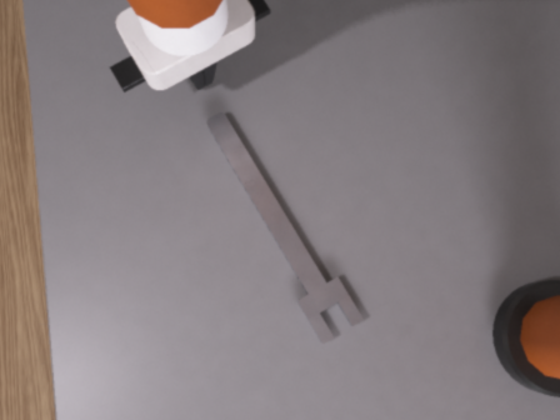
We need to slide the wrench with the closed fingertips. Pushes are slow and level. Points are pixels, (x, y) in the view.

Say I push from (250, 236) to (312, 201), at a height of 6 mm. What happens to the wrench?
It slides, and turns clockwise by about 25° (seen from above).
